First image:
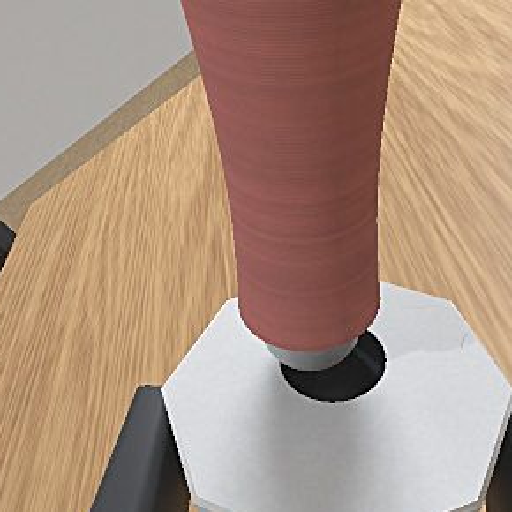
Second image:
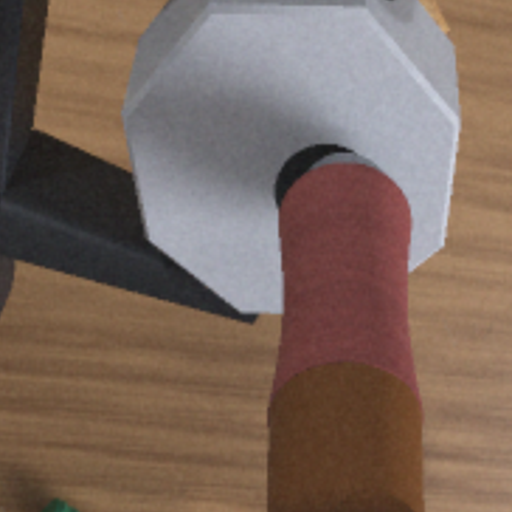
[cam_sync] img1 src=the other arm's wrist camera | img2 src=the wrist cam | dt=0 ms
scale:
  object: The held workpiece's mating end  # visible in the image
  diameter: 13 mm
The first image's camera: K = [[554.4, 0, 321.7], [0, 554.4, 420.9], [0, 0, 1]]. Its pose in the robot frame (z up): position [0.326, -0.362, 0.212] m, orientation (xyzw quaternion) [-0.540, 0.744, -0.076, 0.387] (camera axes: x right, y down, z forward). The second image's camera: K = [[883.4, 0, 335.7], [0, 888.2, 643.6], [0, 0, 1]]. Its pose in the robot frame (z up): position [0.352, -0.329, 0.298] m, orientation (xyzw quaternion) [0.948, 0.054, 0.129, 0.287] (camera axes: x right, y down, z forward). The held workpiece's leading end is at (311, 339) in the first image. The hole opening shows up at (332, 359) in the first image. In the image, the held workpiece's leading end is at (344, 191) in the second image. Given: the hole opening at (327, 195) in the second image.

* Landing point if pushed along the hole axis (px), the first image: (311, 350)
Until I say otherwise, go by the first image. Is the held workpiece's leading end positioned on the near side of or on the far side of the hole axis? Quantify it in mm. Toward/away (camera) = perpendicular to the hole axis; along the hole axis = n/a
Far side, 2 mm
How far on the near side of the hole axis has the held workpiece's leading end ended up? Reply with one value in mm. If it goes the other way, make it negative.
-2
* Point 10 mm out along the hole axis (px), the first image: (332, 306)
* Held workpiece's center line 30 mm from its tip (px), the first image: (298, 116)
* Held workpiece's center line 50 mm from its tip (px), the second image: (345, 476)
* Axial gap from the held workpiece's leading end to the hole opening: 2 mm
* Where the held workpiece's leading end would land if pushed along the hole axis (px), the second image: (345, 181)
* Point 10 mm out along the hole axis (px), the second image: (325, 242)
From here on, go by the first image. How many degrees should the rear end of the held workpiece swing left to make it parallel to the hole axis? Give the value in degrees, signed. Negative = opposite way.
-0.3
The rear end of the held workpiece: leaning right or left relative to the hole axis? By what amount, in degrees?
Left, 0.3°
